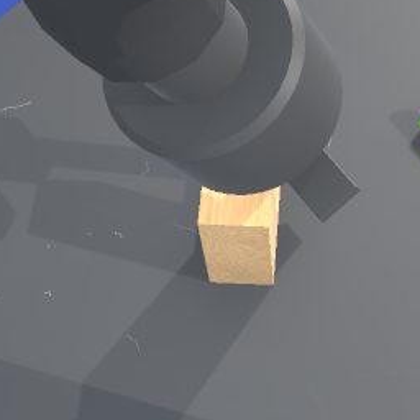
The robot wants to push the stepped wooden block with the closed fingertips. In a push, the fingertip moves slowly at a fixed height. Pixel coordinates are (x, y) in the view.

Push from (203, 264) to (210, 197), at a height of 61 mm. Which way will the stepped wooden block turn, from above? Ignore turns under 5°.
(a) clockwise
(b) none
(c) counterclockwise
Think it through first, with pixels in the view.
In the view, it goes mostly up.
The center of mass is at (242, 217). Projected to the push's height, it's at (238, 187).
The push's line passes left of the center of mass.
Pushing up, left of the center of mass, turns it clockwise.
Answer: a
